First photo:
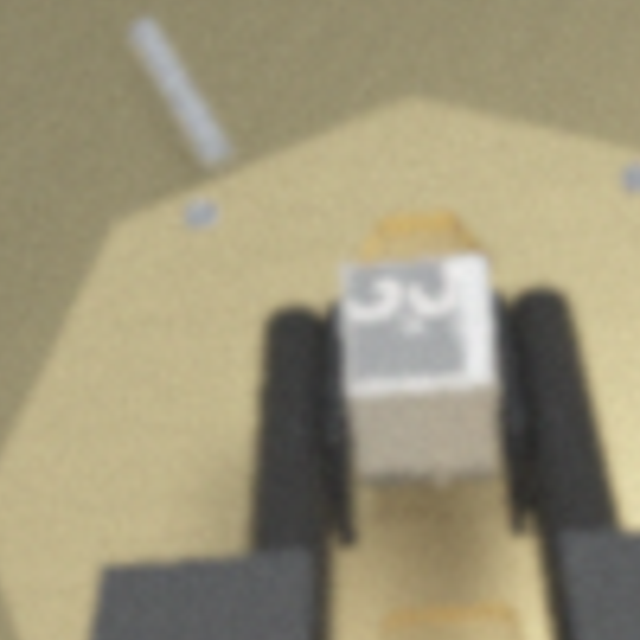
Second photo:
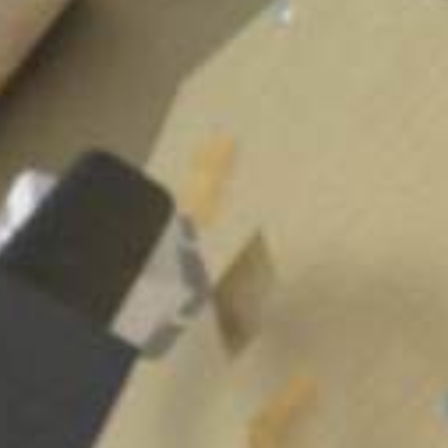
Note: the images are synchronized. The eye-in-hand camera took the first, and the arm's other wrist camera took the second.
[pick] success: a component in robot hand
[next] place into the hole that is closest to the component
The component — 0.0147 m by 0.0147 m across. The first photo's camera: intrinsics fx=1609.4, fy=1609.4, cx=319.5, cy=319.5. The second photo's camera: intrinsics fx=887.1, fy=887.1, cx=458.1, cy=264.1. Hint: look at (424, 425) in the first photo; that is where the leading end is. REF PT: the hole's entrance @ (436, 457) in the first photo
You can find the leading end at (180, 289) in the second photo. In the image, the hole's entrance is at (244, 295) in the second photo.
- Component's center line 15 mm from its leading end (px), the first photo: (420, 363)
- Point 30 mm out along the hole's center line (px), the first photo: (428, 335)
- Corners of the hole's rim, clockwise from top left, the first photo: (368, 404), (496, 395), (508, 513), (375, 522)
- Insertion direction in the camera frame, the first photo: [0.09, 0.49, 0.87]
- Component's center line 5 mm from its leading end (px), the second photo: (147, 282)
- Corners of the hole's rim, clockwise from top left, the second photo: (260, 225), (285, 300), (228, 367), (208, 291)
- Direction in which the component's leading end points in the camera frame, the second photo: [0.69, 0.22, 0.69]
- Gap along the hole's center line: 10.2 mm
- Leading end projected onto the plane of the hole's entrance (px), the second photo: (241, 303)
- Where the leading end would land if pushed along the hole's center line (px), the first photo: (427, 463)
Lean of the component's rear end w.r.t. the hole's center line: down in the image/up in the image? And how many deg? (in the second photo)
0 degrees
